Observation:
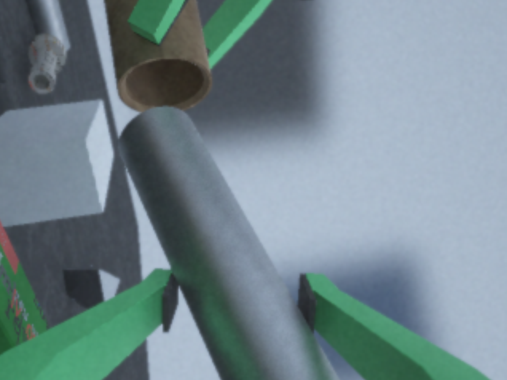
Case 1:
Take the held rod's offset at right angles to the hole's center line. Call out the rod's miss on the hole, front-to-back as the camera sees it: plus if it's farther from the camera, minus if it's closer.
-10.2 mm
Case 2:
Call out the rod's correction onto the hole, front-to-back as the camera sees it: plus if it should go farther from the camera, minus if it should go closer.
+10.2 mm
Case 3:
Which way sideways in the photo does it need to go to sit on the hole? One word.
right
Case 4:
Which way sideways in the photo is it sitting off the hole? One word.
left
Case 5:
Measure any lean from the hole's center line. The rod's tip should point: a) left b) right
b
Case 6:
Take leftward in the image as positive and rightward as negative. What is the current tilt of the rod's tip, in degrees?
13°
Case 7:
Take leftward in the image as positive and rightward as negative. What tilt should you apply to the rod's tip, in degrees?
-13°
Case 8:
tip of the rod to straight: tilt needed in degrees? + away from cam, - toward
-16°
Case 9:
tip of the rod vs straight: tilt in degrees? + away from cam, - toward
+16°
